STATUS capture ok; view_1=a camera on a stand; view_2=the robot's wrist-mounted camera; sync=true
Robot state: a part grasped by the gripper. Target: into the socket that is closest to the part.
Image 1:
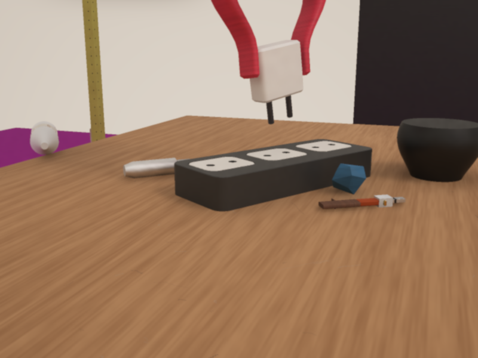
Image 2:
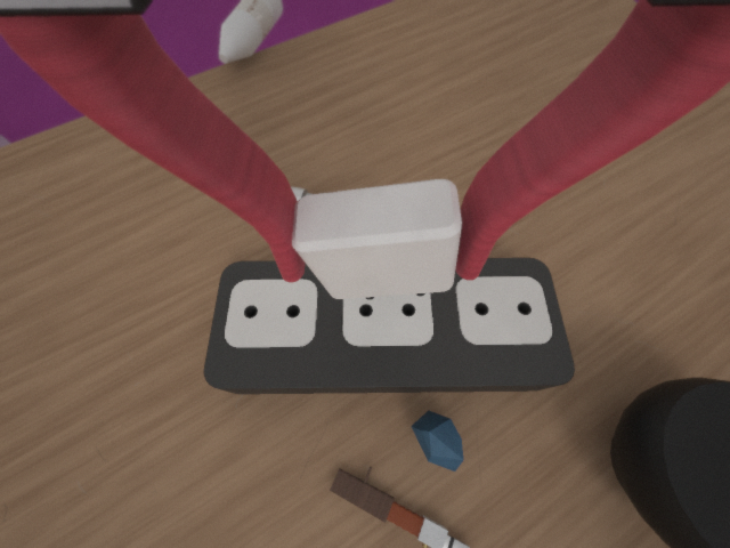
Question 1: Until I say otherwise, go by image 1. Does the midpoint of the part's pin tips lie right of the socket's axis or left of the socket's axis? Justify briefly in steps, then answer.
Tip at (280, 120), socket at (276, 153)
Gap along the axis ≈ 25.3 mm
Pushed straight in, it lands at (280, 154)
Its miss has a component of 3.2 px right
Scale that way ≈ 1.34 px/mm
Offset = 3.2 / 1.34 = 2.4 mm
Answer: Right
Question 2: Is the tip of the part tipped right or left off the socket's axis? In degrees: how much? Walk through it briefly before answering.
Tip at (280, 120)
50 mm back along its center line: (274, 51)
If it were straight, that would be at (282, 50)
The difference has a component of 8.1 px left
At about 1.42 px/mm, that's 8.1 / 1.42 = 5.7 mm
Its top leans asin(5.7 / 50) = 7° that way, so its tip points right
Answer: Right, 7°
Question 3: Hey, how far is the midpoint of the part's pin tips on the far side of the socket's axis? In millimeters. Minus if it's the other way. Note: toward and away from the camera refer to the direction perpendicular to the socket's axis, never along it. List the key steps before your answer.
Image 1: tip at (280, 120), socket at (276, 153)
Image 2: tip at (395, 293), socket at (387, 310)
Let g be the gap along the axis, d the offset away from image 1's camera, and s the offset to the right in image 1
s ≈ 2.4 mm
In image 1 it looks 24.7 mm out along the axis: 0.98 g + 0.2 d = 24.7
In image 2 it looks 6.8 mm out along the axis: 0.32 g + 0.79 d - 0.51 s = 6.8
Solving: g = 25.2 mm, d = -0.1 mm
Answer: -0.1
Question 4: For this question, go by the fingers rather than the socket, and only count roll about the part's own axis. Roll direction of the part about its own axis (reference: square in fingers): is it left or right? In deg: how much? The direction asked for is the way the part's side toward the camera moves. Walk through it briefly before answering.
Across its tip, its midline runs from (269, 124) to (292, 116)
Square in the fingers, that would run from (269, 124) to (292, 116)
So it's rolled about 0°
Answer: 0°
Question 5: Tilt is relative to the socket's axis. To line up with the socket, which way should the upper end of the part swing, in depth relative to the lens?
Away from the lens
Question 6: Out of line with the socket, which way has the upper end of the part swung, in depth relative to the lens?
Toward the lens
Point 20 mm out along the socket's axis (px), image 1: (277, 127)
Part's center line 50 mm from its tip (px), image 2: (374, 222)
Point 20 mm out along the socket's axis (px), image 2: (389, 293)
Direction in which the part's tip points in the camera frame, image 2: [0.18, 0.40, 0.90]
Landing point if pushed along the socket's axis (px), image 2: (391, 314)
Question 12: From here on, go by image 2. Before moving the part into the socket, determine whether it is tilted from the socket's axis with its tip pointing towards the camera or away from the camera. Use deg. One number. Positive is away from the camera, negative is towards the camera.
3
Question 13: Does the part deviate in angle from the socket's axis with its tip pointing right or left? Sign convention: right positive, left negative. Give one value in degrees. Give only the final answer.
9
